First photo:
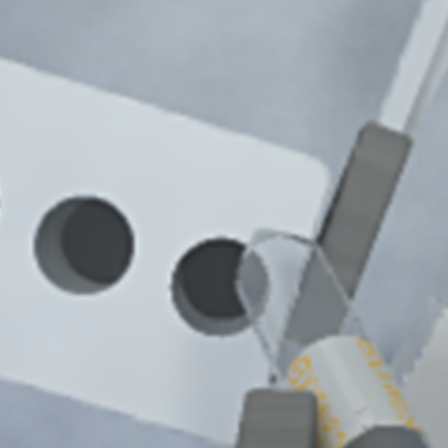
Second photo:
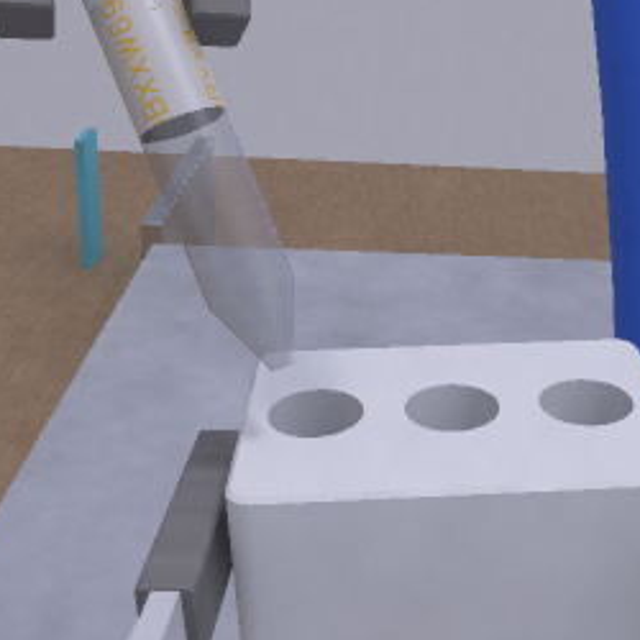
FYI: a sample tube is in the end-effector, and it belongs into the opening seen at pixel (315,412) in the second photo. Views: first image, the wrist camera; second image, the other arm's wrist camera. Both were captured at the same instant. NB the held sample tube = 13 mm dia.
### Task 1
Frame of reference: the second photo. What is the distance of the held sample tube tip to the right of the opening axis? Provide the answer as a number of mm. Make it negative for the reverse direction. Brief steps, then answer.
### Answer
Tip at [282, 366], opening at [315, 412]
Gap along the axis ≈ 13.1 mm
Pushed straight in, it lands at [288, 445]
Its miss has a component of 29.6 px to the left
Scale that way ≈ 6.55 px/mm
Offset = 29.6 / 6.55 = 4.5 mm
So: -4.5
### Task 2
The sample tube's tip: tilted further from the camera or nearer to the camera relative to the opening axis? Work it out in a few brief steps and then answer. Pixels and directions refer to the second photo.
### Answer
If it were straight, the sample tube would be seen about 63° from end-on
It's seen about 88° from end-on
Its tail end leans 88 - 63 = 25° further from the camera, so its tip points nearer to the camera
So: nearer
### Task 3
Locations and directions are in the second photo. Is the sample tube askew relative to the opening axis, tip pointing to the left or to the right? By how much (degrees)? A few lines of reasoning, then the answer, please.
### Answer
Tip at [282, 366]
50 mm back along its center line: [152, 49]
If it were straight, that would be at [256, 17]
The difference has a component of 117.1 px to the left
At about 7.49 px/mm, that's 117.1 / 7.49 = 15.6 mm
Its tail end leans asin(15.6 / 50) = 18° that way, so its tip points to the right
So: right, 18°
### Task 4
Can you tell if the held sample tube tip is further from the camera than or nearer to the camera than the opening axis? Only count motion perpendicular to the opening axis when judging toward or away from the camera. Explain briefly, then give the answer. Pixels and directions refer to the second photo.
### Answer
Tip at [282, 366], opening at [315, 412]
Gap along the axis ≈ 13.1 mm
Pushed straight in, it lands at [288, 445]
Its miss has a component of 29.9 px nearer to the camera
Scale that way ≈ 3.29 px/mm
Offset = 29.9 / 3.29 = 9.1 mm
So: nearer
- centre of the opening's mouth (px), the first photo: [220, 287]
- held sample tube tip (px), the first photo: [262, 236]
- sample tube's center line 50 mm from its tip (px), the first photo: [362, 436]
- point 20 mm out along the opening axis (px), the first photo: [218, 294]
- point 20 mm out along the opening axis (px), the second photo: [308, 297]
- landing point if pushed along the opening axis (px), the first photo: [261, 234]
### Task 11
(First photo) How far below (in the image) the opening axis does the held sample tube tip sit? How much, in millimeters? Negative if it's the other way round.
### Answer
-8.0
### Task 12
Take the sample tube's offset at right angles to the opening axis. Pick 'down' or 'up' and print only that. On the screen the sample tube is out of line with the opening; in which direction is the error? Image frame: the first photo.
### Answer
up
